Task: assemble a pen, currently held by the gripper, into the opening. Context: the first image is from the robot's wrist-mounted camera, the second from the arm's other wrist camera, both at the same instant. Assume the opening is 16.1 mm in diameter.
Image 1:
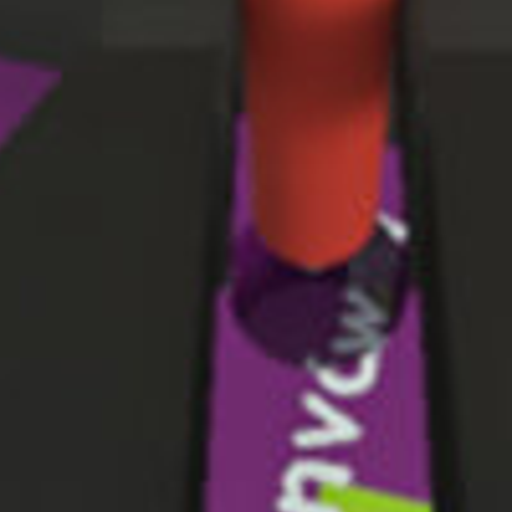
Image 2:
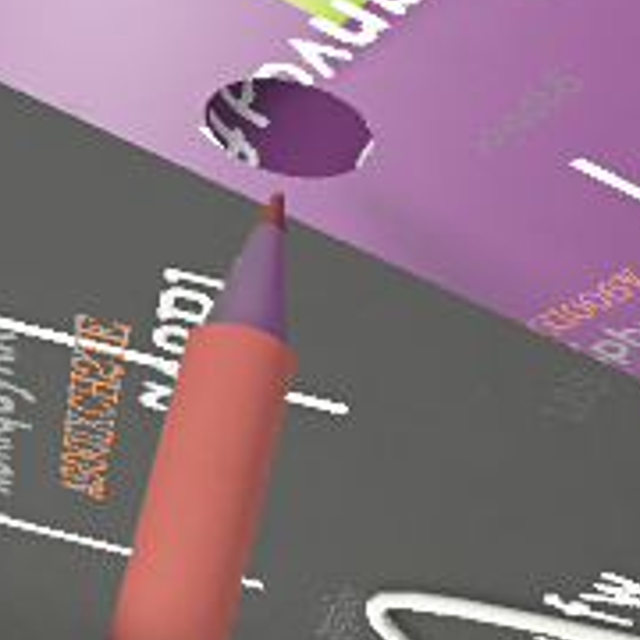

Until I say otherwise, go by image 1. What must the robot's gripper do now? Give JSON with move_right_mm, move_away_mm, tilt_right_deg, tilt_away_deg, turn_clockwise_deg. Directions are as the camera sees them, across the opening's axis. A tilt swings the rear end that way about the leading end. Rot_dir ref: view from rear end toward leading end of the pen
{"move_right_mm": 0.4, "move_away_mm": 1.1, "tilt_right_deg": 0, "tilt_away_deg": 0, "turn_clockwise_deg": 0}
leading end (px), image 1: [313, 266]
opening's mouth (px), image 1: [317, 281]
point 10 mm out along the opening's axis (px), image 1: [318, 244]
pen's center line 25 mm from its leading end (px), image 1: [315, 165]
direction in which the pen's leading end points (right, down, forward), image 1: [0.00, 0.44, 0.90]
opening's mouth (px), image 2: [288, 130]
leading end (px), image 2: [279, 194]
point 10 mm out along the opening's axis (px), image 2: [265, 223]
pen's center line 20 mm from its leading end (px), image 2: [230, 388]
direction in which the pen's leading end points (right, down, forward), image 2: [0.24, -0.94, 0.26]
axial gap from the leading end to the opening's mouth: 7.4 mm
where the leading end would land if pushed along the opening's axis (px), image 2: [296, 125]
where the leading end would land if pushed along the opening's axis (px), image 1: [312, 292]
